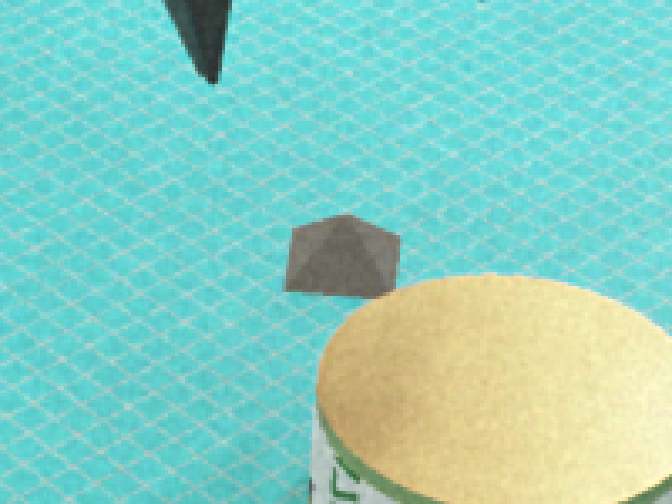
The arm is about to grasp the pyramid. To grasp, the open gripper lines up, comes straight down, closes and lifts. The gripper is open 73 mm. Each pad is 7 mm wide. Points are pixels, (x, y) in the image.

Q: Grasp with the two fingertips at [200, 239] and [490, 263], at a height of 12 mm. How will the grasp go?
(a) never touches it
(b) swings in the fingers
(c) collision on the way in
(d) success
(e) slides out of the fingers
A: a
